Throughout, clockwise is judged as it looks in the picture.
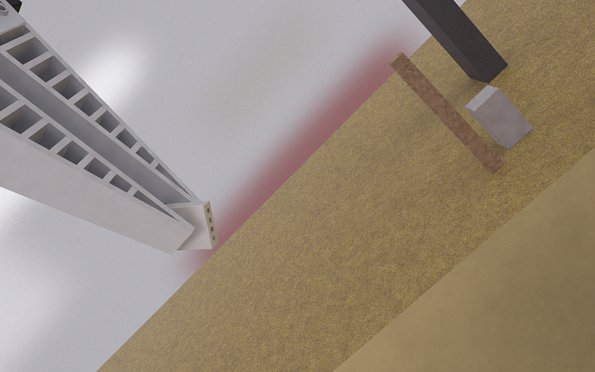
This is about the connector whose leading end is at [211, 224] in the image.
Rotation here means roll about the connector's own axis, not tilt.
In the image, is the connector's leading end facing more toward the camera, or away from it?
Toward
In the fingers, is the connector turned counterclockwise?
No
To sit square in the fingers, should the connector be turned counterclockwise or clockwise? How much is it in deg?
Counterclockwise, 18 degrees
